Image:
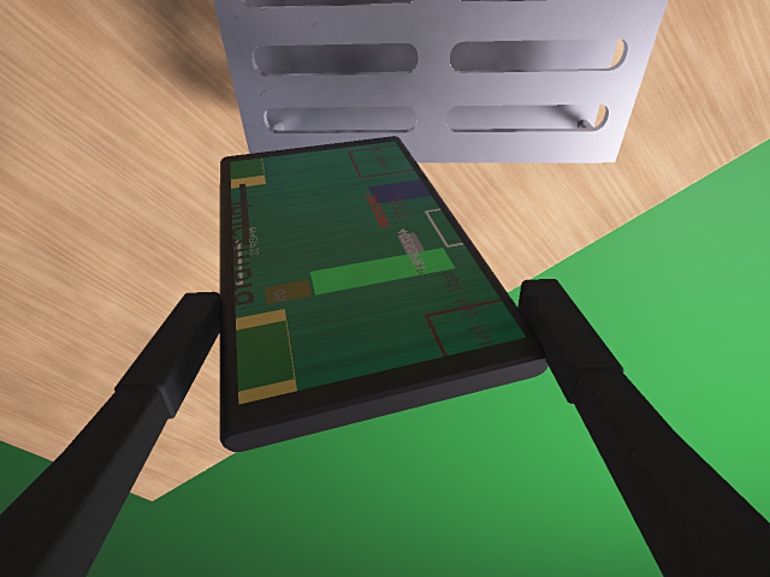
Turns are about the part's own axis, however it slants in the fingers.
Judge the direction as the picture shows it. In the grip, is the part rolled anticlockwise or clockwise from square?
Clockwise
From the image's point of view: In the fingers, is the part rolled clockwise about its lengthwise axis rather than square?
Yes
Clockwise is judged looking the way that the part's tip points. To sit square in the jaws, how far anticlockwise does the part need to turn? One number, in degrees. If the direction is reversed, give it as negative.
+2
